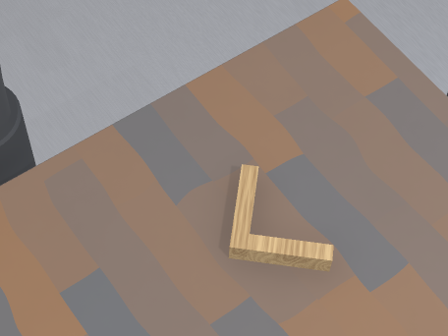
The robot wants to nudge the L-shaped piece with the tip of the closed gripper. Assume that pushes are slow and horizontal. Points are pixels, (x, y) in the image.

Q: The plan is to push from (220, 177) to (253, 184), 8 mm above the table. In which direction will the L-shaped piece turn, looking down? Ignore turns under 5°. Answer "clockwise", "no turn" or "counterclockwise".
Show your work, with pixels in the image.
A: In the image, it goes mostly right.
The center of mass is at (264, 230).
The push's line passes above the center of mass.
Pushing right, above the center of mass, turns it clockwise.
Answer: clockwise
